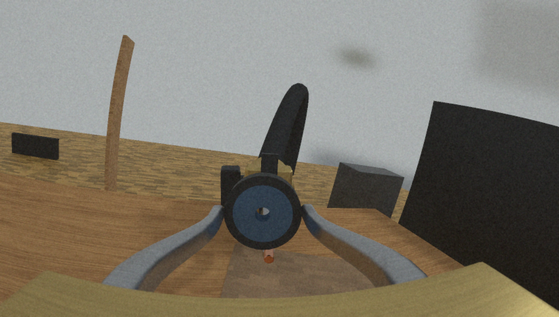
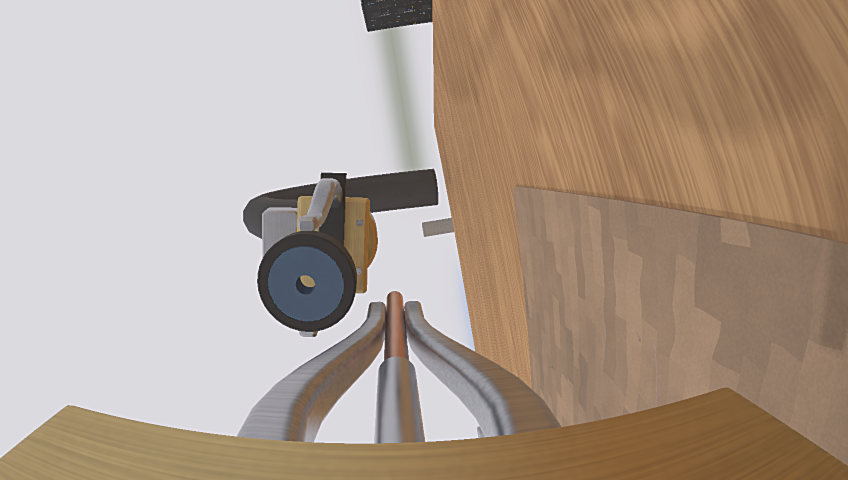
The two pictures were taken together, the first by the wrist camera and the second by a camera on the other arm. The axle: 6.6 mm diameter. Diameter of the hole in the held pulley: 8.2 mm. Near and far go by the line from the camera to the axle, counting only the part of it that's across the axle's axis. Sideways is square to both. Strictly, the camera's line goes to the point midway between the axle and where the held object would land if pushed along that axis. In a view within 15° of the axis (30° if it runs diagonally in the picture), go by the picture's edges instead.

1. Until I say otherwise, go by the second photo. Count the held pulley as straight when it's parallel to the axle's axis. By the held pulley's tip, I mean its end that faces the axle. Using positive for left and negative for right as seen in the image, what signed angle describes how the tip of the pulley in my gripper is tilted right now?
-3°

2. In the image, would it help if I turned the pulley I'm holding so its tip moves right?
No

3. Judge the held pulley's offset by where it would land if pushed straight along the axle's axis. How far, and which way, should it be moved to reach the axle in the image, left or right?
35.5 mm right

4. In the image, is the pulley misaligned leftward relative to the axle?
Yes
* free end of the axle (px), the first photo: [268, 259]
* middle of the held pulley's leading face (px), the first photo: [263, 208]
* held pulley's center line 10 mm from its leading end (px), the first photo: [262, 213]
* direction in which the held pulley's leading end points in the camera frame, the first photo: [-0.03, -0.11, 0.99]
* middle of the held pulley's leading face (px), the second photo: [305, 285]
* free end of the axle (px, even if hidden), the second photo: [394, 298]
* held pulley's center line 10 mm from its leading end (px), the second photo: [309, 278]
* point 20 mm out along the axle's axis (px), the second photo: [394, 286]
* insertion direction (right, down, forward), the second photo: [0.08, 0.13, -0.99]
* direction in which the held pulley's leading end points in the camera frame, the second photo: [0.13, 0.15, -0.98]
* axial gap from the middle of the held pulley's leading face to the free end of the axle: 0.36 cm
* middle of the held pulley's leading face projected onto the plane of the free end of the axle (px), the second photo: [303, 287]
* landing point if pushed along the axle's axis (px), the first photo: [263, 206]
